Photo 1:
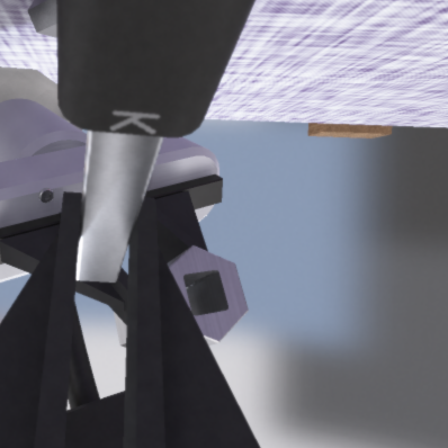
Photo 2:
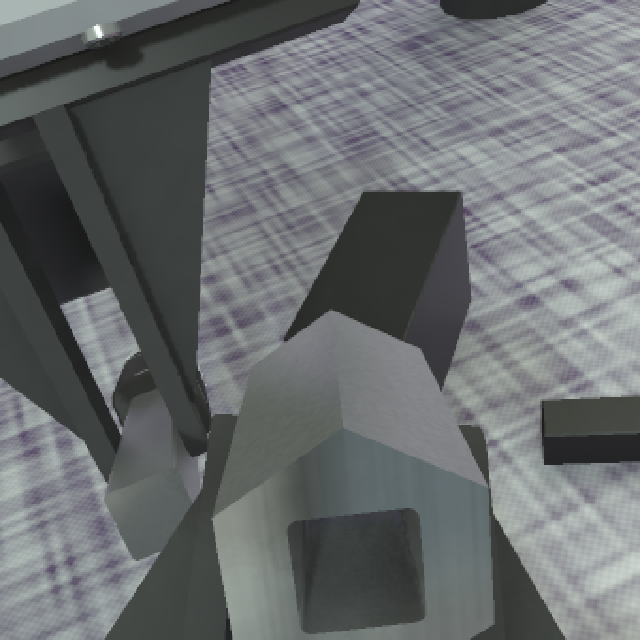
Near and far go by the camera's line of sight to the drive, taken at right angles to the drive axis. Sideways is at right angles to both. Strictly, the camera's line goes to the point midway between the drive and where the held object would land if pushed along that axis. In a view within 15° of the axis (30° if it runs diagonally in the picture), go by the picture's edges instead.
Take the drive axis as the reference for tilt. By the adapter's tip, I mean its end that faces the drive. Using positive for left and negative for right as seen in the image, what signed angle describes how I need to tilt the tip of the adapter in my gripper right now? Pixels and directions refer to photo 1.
11°
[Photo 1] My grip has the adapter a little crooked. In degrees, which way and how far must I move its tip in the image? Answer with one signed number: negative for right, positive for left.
11°
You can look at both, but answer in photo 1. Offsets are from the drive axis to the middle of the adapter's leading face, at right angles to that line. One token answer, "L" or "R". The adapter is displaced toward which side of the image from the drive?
R
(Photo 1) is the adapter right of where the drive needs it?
yes
